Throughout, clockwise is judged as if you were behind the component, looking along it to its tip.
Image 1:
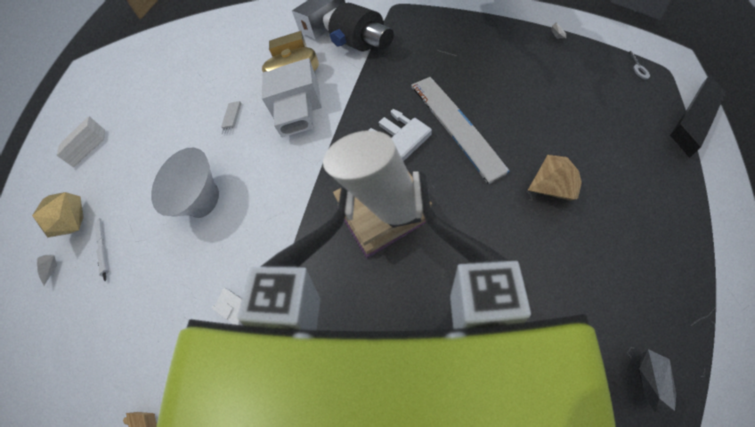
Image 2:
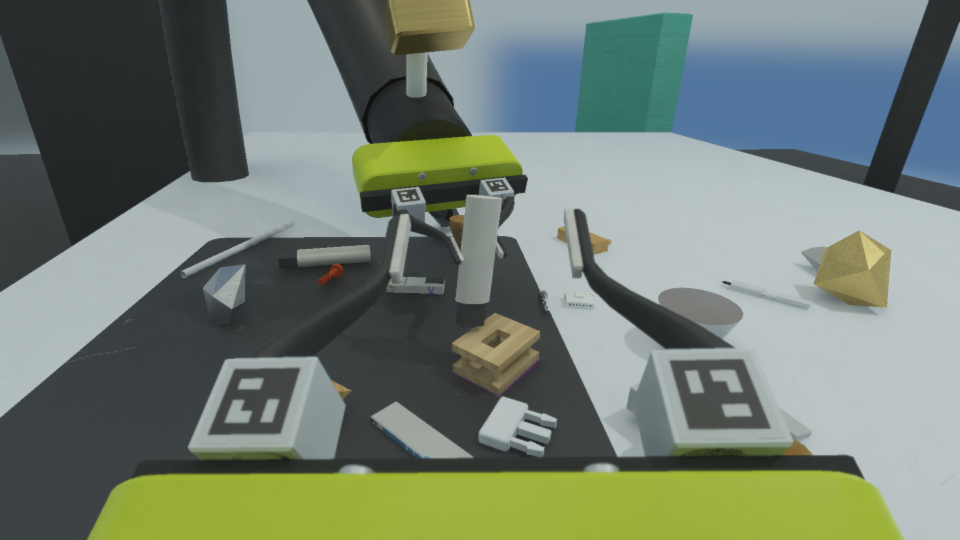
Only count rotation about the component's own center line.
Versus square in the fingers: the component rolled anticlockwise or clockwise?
anticlockwise
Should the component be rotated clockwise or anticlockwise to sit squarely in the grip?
clockwise
